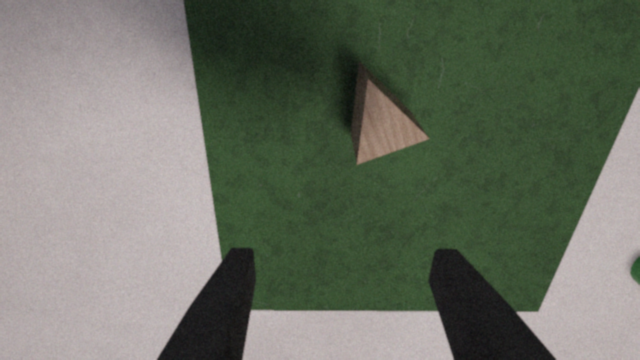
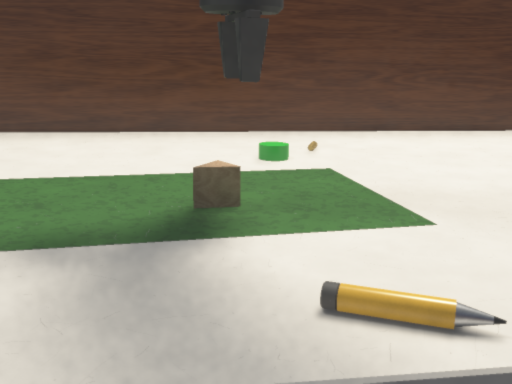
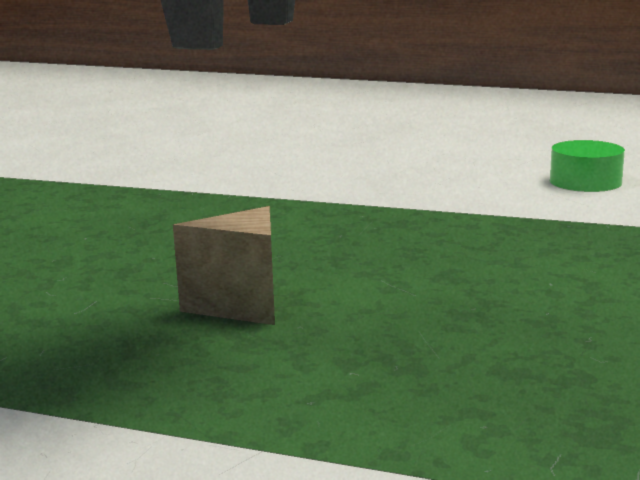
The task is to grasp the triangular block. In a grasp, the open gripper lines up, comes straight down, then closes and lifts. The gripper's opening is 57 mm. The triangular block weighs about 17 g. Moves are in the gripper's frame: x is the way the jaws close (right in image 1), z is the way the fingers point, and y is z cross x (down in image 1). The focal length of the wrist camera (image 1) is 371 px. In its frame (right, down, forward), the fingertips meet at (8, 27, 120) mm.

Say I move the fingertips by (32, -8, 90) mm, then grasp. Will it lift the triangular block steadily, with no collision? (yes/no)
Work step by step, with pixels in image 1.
Open fingertips: (339, 133) and (447, 134)
Their height above the table: 26 mm
Way in: clear.
The fingers overlap it by 12 mm from their tips.
Width at the pads: 33 mm
Once gripped, the pads press on it head-on.
Weight: about 17 g
Center of mass: (379, 115), 8 mm horizontally from the middle of where it's gripped
The pads can hold that.
Answer: yes
